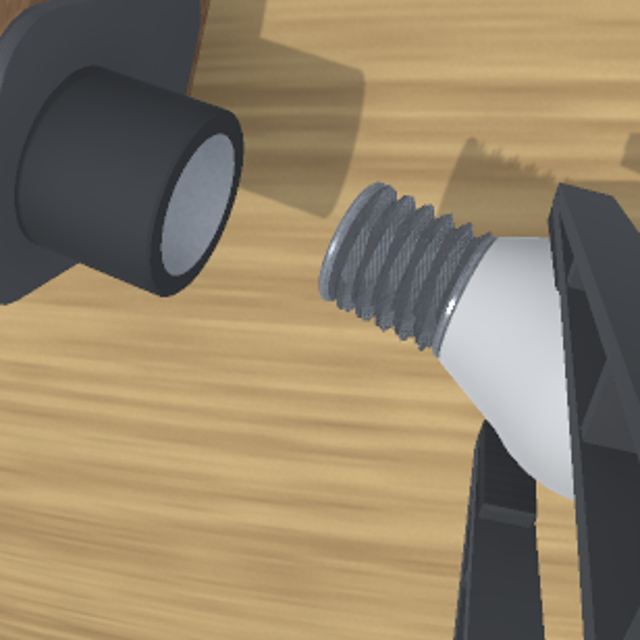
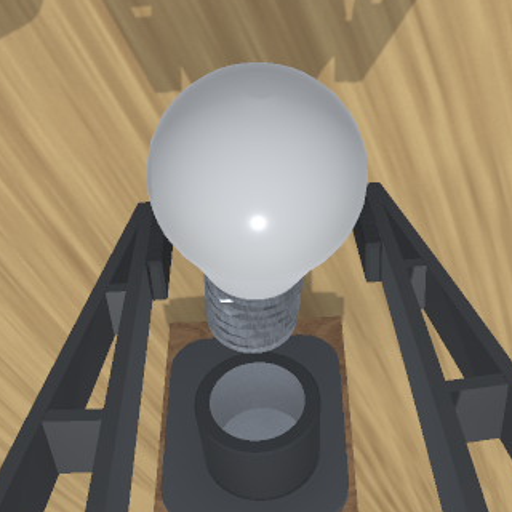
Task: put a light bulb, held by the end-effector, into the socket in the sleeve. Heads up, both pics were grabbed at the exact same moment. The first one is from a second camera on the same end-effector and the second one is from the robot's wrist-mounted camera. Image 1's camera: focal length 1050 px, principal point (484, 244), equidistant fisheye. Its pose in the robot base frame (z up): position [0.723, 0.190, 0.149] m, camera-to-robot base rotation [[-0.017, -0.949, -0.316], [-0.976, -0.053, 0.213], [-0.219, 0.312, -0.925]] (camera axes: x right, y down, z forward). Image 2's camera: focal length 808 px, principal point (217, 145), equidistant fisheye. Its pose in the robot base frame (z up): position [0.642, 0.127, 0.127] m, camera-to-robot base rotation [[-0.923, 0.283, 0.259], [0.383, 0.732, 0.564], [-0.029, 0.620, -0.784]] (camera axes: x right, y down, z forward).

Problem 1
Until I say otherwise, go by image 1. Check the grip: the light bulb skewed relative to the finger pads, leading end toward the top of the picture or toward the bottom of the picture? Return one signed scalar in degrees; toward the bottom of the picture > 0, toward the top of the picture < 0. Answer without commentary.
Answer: -5

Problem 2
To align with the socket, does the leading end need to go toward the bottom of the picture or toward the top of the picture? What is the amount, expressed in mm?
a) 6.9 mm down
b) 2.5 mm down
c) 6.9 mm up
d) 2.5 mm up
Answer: b

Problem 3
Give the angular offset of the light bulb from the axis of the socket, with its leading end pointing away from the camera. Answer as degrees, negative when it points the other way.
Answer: 2

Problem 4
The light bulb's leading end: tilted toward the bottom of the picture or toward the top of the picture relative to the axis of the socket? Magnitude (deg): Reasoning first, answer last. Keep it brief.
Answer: Leading end at (350, 239)
20 mm back along its center line: (493, 310)
If it were straight, that would be at (501, 294)
The difference has a component of 17.5 px toward the bottom of the picture
At about 8.23 px/mm, that's 17.5 / 8.23 = 2.1 mm
Its rear end leans asin(2.1 / 20) = 6° that way, so its leading end points toward the top of the picture
Answer: 6° up

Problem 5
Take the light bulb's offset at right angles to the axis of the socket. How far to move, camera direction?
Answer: 5.6 mm toward the camera.

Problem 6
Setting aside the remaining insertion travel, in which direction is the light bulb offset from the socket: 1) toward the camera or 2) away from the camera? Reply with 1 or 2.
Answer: 2

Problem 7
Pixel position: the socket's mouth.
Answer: (199, 205)

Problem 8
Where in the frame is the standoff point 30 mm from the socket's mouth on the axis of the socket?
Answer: (424, 288)

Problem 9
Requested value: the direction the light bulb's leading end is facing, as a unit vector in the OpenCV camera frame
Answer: [-0.89, -0.43, 0.15]

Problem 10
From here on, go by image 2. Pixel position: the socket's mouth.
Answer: (257, 400)

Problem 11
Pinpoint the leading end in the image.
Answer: (251, 316)

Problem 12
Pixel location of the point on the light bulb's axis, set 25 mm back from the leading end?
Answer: (255, 226)

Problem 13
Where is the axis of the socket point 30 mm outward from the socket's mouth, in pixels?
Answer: (247, 300)

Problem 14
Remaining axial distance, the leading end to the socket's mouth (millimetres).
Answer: 18.3 mm

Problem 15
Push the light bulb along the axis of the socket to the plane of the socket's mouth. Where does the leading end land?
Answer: (257, 374)

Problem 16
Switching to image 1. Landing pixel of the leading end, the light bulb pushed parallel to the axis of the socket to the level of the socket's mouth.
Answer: (221, 192)

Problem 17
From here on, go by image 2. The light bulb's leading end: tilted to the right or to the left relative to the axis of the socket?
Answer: Left

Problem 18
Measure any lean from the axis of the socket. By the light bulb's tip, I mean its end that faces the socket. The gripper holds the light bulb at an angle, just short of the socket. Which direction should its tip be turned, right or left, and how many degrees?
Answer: Right, 4 degrees
